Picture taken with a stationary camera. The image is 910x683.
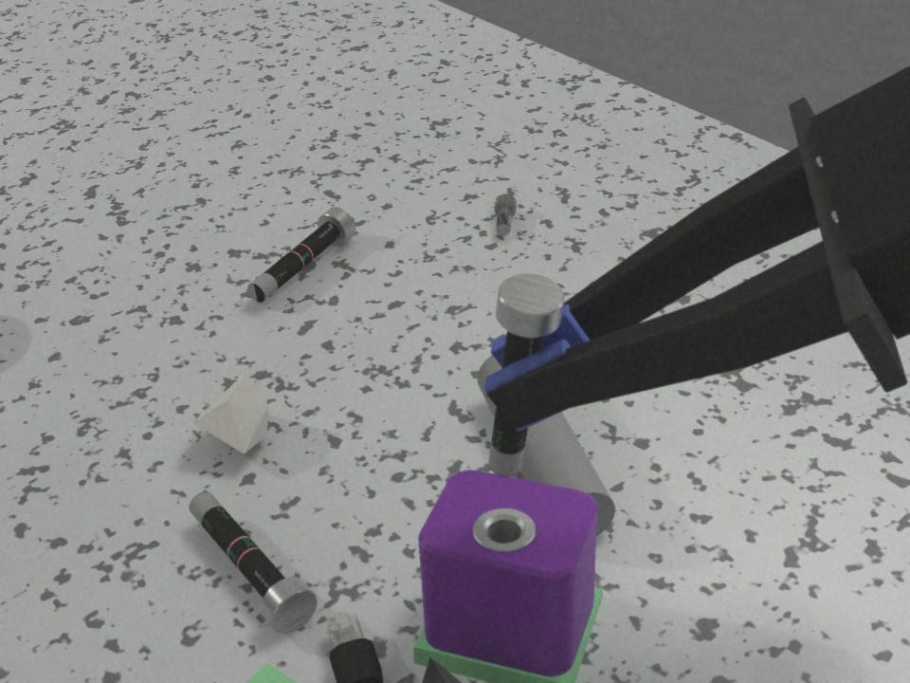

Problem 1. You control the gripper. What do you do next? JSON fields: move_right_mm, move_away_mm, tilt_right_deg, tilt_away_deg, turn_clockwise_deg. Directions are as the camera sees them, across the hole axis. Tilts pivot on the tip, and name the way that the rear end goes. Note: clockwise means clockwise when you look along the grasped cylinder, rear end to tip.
{"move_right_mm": -0.6, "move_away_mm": -6.7, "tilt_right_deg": -7, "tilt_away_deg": 8, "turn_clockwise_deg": 0}

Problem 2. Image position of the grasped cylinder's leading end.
(504, 464)

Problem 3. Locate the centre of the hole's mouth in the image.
(504, 528)

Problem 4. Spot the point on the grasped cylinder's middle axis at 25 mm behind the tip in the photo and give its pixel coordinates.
(512, 412)

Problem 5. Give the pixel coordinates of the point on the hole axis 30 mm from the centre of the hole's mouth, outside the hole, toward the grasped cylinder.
(503, 462)

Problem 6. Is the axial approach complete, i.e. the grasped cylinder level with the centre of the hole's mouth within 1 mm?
no

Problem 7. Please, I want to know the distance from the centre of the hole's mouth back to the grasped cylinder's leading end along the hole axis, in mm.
23.6 mm

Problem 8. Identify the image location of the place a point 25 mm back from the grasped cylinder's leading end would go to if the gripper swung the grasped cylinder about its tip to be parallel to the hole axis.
(503, 405)

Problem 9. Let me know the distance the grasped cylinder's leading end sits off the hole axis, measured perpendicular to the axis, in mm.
6.7 mm
